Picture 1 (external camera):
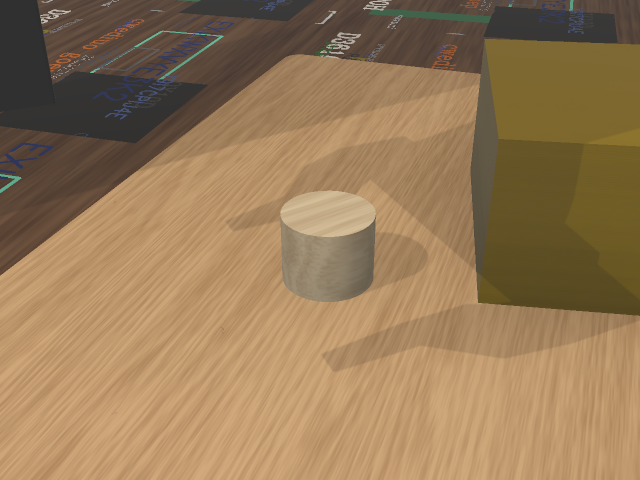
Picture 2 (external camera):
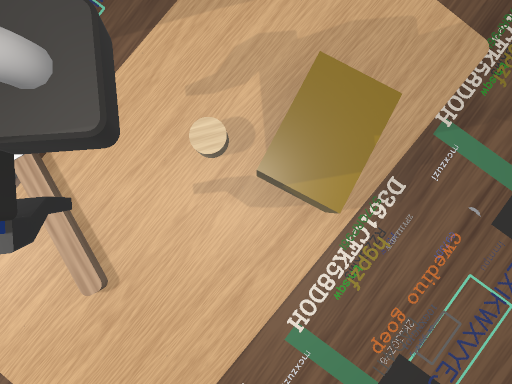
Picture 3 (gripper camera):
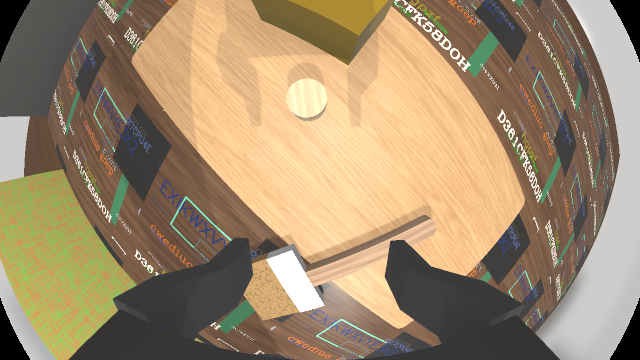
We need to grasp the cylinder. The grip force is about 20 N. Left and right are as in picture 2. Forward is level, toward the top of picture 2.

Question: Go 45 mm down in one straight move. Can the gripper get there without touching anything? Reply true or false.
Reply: true
